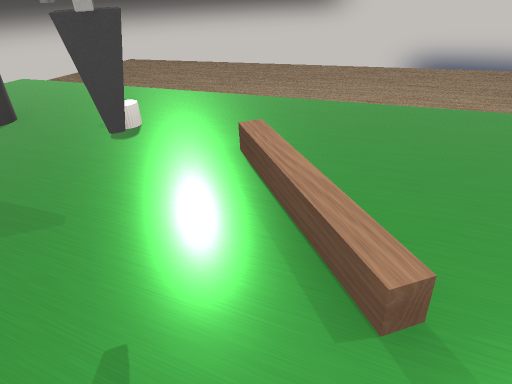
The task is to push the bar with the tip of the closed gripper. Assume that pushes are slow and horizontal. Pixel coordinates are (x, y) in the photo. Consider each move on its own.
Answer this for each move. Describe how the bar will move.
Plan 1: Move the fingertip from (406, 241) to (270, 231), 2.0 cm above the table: It slides, and turns clockwise by about 25° (seen from above).
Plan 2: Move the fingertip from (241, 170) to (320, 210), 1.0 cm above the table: It slides along with almost no turn.
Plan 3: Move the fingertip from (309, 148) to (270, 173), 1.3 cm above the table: It slides, and turns counterclockwise by about 15° (seen from above).
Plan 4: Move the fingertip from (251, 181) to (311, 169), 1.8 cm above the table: It slides, and turns clockwise by about 20° (seen from above).
